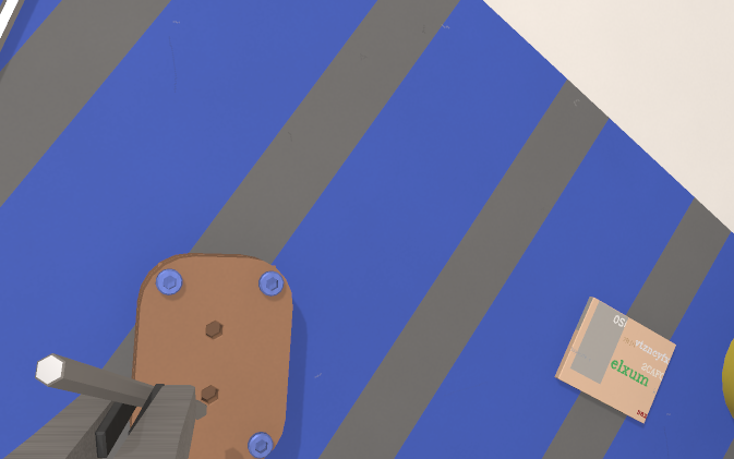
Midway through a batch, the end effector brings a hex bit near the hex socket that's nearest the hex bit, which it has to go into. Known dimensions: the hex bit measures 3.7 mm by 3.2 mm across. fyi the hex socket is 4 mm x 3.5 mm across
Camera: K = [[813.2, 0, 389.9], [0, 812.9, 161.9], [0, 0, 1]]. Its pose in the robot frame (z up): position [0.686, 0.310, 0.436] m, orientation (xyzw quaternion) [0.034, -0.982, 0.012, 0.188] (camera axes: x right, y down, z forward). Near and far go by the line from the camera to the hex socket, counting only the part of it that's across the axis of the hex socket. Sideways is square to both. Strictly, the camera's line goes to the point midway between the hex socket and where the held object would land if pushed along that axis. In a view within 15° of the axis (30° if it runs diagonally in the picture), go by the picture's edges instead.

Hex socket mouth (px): (210, 395)
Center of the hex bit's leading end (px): (198, 410)
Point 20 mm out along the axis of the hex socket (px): (227, 421)
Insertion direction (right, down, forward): [-0.37, 0.01, 0.93]
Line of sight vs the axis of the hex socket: 18 degrees
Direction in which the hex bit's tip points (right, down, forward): [0.00, 0.35, 0.94]
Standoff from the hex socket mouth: 14 mm
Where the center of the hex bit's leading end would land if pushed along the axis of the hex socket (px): (189, 392)
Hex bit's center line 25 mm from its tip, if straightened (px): (220, 450)

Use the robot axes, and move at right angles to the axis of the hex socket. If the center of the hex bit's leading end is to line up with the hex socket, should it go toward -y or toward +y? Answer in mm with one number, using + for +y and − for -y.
1

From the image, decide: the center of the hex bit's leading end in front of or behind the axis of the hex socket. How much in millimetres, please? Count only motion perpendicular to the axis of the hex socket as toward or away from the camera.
3 mm in front

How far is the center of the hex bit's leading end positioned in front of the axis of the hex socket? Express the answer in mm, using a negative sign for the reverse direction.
3

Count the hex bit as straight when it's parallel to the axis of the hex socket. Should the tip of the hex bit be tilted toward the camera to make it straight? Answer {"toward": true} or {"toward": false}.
{"toward": true}

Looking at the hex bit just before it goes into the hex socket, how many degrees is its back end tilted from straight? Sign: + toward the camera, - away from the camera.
+28°

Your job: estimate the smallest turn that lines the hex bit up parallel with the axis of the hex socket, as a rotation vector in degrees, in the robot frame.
[-19, -22, 0]

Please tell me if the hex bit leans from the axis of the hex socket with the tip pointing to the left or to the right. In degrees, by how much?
8 degrees right

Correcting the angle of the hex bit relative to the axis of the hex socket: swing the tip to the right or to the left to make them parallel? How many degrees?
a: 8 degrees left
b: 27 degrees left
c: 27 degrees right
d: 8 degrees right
a

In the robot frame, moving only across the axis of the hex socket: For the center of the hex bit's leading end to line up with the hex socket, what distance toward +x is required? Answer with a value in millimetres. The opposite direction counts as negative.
-5

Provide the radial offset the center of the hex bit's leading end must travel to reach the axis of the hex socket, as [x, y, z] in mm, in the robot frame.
[-4.6, 0.7, 0.0]
